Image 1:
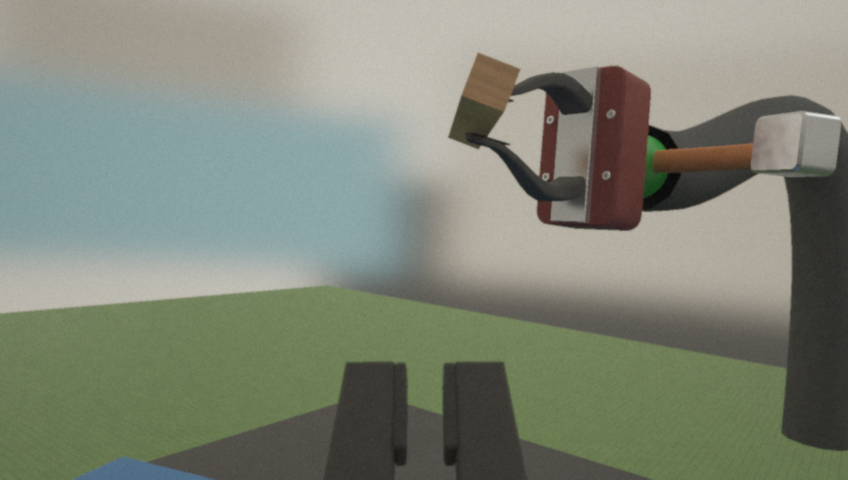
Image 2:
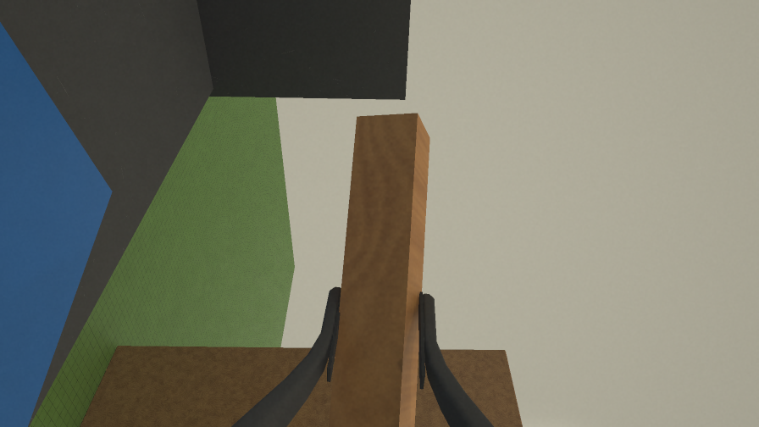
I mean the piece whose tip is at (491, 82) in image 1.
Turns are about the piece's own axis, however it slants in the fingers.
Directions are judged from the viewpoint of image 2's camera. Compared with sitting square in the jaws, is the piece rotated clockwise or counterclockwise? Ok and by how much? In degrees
Counterclockwise, 16°
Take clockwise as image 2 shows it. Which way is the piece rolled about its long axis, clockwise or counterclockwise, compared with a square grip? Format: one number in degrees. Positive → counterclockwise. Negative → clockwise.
16
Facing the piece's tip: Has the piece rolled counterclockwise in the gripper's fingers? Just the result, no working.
No
